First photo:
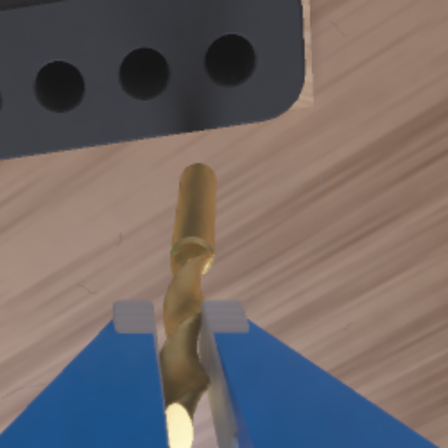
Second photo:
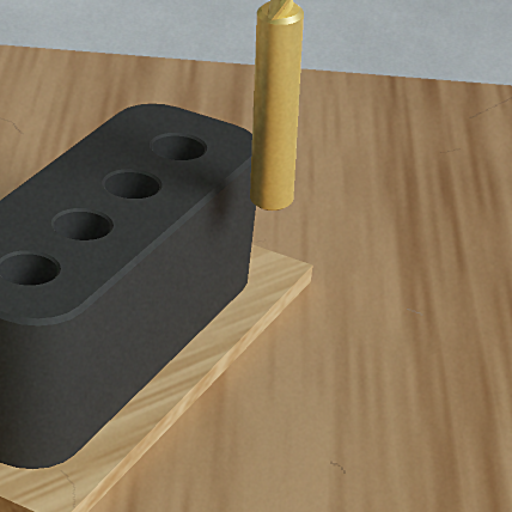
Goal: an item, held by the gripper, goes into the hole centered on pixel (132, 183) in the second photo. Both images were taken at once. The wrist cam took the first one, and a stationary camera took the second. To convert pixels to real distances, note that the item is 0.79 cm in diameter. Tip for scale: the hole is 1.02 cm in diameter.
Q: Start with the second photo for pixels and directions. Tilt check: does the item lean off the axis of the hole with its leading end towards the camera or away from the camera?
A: away

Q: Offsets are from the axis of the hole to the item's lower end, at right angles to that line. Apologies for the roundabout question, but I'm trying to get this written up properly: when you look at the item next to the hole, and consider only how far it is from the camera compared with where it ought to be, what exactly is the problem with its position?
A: It's too close to the camera

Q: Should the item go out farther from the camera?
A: Yes

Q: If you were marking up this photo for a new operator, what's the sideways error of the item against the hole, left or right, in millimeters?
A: Right, 26 mm

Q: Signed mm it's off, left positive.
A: -26 mm

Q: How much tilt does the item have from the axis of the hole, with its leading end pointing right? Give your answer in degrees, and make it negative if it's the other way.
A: 4

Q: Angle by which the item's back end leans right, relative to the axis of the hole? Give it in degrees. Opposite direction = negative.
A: -4
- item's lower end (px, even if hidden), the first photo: (198, 179)
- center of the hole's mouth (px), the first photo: (144, 73)
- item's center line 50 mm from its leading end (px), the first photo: (189, 285)
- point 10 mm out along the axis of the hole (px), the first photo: (146, 85)
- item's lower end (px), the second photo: (271, 200)
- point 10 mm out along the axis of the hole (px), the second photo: (135, 136)
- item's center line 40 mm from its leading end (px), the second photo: (280, 8)
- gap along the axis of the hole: 1 mm
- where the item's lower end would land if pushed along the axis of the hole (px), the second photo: (271, 203)
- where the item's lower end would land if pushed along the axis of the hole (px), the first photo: (198, 178)
